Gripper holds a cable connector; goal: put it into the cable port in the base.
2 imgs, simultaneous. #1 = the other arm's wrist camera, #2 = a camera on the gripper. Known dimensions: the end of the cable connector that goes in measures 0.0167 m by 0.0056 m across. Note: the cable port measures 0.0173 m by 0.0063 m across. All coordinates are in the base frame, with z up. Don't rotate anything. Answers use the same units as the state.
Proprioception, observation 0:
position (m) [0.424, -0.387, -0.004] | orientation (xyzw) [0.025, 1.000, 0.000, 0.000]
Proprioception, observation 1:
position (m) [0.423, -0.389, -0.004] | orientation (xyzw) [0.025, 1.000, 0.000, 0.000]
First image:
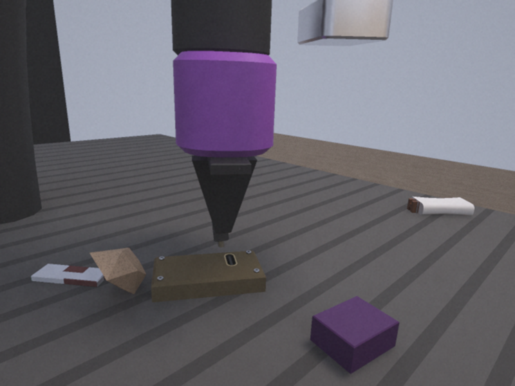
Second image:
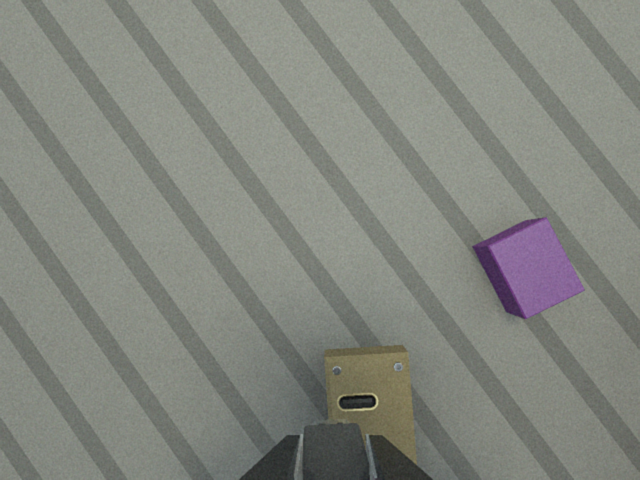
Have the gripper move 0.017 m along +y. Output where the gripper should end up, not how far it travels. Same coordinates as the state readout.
[0.423, -0.372, -0.004]
